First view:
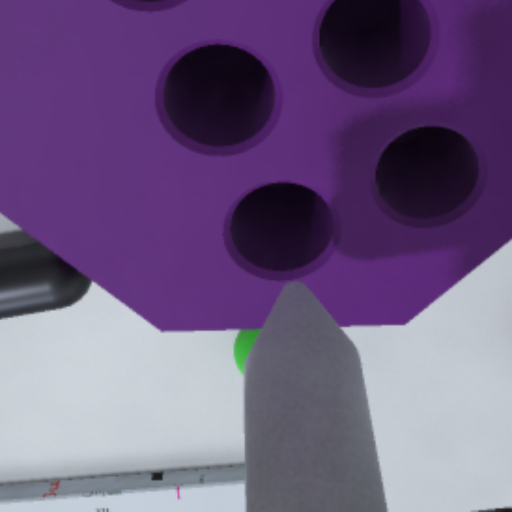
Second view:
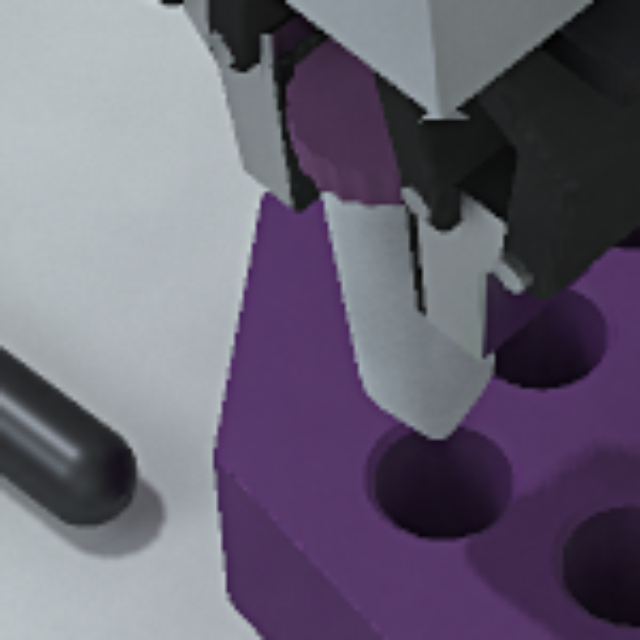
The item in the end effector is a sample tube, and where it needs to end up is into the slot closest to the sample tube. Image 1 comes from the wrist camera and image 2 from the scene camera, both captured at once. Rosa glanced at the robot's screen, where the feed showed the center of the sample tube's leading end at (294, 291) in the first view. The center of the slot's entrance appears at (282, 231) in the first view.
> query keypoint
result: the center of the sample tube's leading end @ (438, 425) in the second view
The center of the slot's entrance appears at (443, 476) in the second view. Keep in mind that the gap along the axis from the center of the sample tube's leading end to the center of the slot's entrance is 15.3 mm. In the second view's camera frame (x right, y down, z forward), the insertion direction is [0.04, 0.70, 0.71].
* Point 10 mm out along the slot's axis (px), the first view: (284, 263)
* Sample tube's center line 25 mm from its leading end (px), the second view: (419, 325)
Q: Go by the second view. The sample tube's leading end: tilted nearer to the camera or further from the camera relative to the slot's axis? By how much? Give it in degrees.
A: 6 deg further
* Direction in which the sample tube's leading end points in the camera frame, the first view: [-0.10, -0.47, 0.88]
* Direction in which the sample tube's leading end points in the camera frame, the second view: [0.12, 0.62, 0.77]
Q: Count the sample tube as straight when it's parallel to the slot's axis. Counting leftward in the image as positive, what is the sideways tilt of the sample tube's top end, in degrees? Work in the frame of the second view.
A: 5°
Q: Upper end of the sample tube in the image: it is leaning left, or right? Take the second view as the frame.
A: left
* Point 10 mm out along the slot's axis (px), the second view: (442, 433)
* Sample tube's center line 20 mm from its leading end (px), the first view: (304, 389)
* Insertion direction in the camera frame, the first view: [-0.07, -0.36, 0.93]
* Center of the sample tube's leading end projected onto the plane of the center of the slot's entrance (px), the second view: (439, 491)
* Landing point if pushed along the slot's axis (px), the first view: (291, 240)
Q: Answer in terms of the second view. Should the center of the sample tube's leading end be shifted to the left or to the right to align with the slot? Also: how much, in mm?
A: 0.6 mm right
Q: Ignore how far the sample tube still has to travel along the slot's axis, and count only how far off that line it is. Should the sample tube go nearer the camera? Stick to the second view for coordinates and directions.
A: No
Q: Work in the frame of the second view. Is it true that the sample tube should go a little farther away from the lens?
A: Yes
